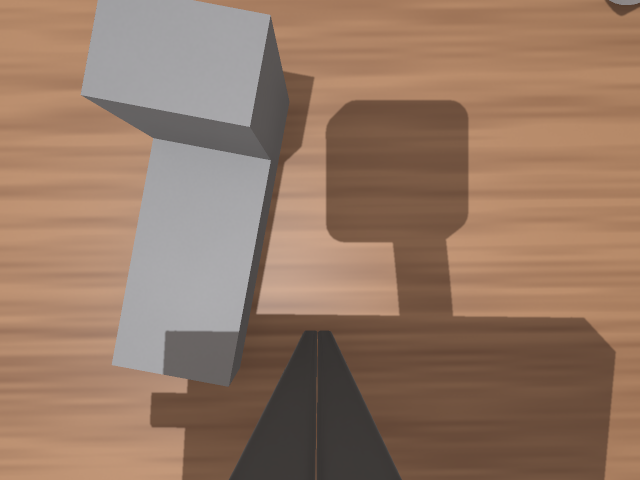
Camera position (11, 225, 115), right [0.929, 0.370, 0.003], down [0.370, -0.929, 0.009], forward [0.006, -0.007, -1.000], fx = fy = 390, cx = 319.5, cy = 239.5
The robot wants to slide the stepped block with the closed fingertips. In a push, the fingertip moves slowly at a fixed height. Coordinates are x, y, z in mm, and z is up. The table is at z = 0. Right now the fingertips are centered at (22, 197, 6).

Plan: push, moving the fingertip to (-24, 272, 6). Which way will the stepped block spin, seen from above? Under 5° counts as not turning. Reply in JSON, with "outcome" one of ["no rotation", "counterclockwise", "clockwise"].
{"outcome": "counterclockwise"}

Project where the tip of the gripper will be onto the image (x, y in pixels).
(263, 30)

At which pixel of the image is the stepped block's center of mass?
(204, 183)

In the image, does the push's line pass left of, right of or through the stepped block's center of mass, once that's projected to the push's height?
Right of it
